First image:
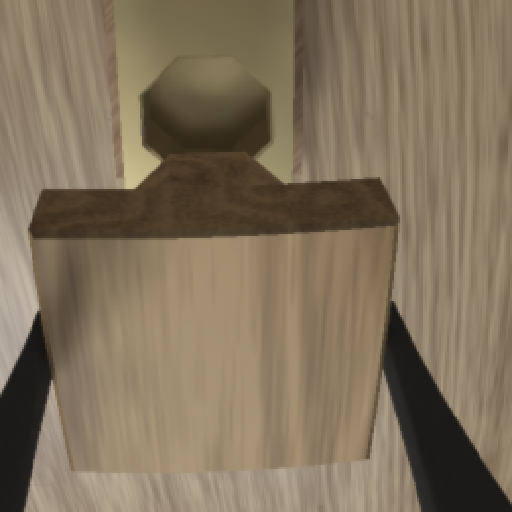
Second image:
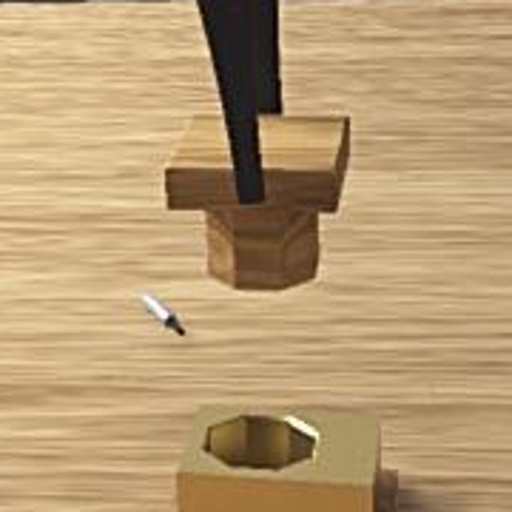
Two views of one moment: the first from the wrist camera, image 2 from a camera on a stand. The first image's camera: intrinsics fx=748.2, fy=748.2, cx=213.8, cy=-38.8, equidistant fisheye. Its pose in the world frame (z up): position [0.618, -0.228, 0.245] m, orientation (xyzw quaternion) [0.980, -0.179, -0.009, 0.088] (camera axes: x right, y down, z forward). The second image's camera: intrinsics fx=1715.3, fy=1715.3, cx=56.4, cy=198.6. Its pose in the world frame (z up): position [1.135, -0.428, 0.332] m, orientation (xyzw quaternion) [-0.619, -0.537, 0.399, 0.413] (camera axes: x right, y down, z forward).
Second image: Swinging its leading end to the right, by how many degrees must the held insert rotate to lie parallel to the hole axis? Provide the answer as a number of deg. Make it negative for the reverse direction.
-1.3
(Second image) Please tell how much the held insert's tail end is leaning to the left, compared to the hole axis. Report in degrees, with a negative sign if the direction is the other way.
1.3
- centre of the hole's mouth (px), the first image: (207, 119)
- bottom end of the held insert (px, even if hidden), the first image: (210, 224)
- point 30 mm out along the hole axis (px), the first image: (207, 161)
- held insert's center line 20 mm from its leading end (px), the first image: (212, 275)
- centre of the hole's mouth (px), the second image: (260, 441)
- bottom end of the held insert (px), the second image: (264, 270)
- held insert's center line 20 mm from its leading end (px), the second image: (262, 217)
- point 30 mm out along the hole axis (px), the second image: (259, 366)
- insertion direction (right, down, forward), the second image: [0.05, 0.94, 0.34]
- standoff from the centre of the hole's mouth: 67.5 mm
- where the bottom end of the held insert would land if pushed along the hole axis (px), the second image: (266, 442)
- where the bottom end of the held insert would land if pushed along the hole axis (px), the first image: (208, 113)
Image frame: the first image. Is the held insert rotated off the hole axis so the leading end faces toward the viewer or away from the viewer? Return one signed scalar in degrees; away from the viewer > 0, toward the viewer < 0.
-1.1
